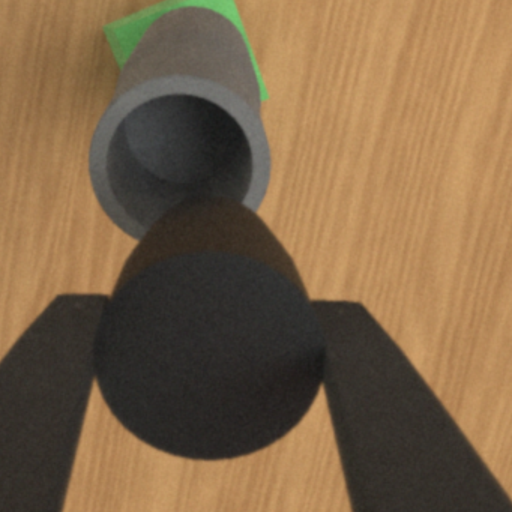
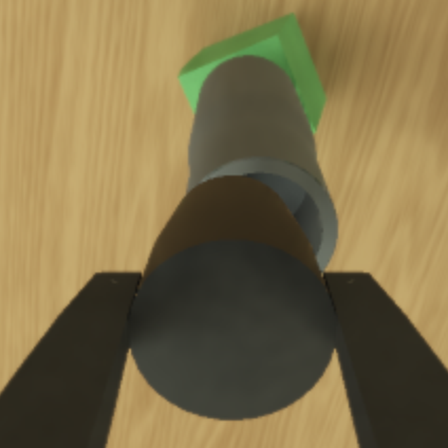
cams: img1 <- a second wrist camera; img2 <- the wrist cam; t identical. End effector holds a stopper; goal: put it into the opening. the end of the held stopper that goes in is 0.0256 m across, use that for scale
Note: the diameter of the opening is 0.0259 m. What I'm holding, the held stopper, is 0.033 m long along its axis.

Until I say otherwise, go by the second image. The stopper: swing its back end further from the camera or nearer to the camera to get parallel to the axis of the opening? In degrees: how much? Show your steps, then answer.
Leading end at (231, 232)
30 mm back along its center line: (232, 323)
If it were straight, that would be at (231, 318)
The difference has a component of 5.0 px further from the camera
At about 6.64 px/mm, that's 5.0 / 6.64 = 0.8 mm
Its back end leans asin(0.8 / 30) = 2° that way, so its leading end points nearer to the camera
Final answer: 2° nearer

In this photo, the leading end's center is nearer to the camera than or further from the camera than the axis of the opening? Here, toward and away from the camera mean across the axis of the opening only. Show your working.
The second image: leading end at (231, 232), opening at (259, 233)
The first image: leading end at (209, 260), opening at (179, 166)
Let g be the gap along the axis, d the offset away from the second image's camera, and s the offset to the right in the second image
s ≈ -5.1 mm
In the second image it looks -0.5 mm out along the axis: 0.38 g + 0.92 d + 0.04 s = -0.5
In the first image it looks 13.7 mm out along the axis: 0.27 g - 0.95 d + 0.15 s = 13.7
Solving: g = 21.4 mm, d = -9.2 mm
Final answer: nearer

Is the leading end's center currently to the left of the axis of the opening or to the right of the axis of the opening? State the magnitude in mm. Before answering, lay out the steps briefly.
Leading end at (231, 232), opening at (259, 233)
Gap along the axis ≈ 21.3 mm
Pushed straight in, it lands at (231, 191)
Its miss has a component of 25.2 px to the left
Scale that way ≈ 4.98 px/mm
Offset = 25.2 / 4.98 = 5.1 mm
Final answer: 5.1 mm left

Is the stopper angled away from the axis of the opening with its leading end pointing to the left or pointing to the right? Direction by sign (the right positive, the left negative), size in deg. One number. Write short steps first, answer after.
Leading end at (231, 232)
30 mm back along its center line: (232, 323)
If it were straight, that would be at (231, 318)
The difference has a component of 0.2 px to the right
At about 7.5 px/mm, that's 0.2 / 7.5 = 0.0 mm
Its back end leans asin(0.0 / 30) = 0° that way
Final answer: 0
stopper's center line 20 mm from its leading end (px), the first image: (209, 314)
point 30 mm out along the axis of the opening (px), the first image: (172, 224)
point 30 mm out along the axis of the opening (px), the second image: (265, 302)
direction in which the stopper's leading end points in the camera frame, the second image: [0.00, -0.36, 0.93]
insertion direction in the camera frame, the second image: [0.00, -0.34, 0.94]
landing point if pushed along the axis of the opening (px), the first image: (209, 215)

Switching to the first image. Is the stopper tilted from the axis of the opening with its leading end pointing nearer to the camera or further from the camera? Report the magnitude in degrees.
1° further
